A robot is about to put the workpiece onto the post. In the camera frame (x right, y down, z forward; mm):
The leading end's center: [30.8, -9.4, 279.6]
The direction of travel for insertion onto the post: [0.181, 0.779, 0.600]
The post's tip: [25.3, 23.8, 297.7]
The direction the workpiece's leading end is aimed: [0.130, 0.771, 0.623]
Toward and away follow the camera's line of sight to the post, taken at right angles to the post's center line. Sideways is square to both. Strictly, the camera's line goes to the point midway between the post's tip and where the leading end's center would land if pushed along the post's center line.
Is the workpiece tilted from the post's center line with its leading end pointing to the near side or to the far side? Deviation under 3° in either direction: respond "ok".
ok

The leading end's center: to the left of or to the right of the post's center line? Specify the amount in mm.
Right, 12.3 mm

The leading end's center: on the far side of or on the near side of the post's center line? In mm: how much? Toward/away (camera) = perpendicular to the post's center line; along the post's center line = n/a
Far side, 5.7 mm
